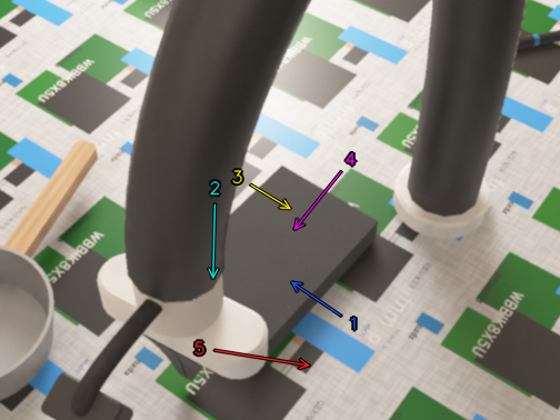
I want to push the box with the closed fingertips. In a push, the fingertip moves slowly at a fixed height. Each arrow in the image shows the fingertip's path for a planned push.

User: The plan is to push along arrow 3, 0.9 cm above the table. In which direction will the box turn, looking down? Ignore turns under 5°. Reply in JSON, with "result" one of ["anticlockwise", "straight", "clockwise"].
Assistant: {"result": "clockwise"}
